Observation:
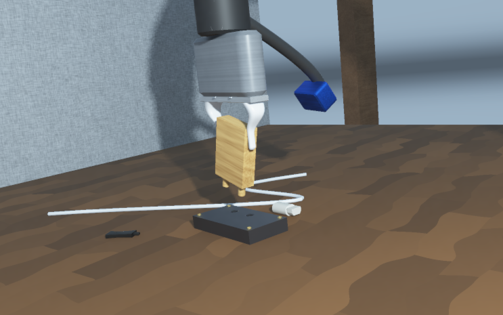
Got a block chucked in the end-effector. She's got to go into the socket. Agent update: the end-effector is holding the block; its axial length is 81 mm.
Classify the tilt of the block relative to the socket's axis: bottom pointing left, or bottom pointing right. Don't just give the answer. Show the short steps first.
Bottom at (233, 190)
50 mm back along its center line: (235, 149)
If it were straight, that would be at (228, 146)
The difference has a component of 6.5 px right
At about 0.92 px/mm, that's 6.5 / 0.92 = 7.1 mm
Its upper end leans asin(7.1 / 50) = 8° that way, so its bottom points left
Answer: Left

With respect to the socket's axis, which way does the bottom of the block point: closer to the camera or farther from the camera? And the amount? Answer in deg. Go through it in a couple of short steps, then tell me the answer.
If it were straight, the block would be seen about 77° from end-on
It's seen about 65° from end-on
Its upper end leans 77 - 65 = 12° closer to the camera, so its bottom points farther from the camera
Answer: Farther, 12°

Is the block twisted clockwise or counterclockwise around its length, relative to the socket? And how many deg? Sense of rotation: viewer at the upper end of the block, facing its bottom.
0°

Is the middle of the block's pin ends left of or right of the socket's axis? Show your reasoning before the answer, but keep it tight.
Bottom at (233, 190), socket at (241, 213)
Gap along the axis ≈ 26.0 mm
Pushed straight in, it lands at (236, 212)
Its miss has a component of 5.5 px left
Scale that way ≈ 0.89 px/mm
Offset = 5.5 / 0.89 = 6.2 mm
Answer: Left

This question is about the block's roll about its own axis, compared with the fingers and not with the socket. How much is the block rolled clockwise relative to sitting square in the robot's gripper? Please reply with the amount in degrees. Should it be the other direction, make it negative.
-7

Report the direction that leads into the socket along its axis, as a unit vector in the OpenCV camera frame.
[0.08, 0.97, 0.22]

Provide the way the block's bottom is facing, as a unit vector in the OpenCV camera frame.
[-0.10, 0.91, 0.40]
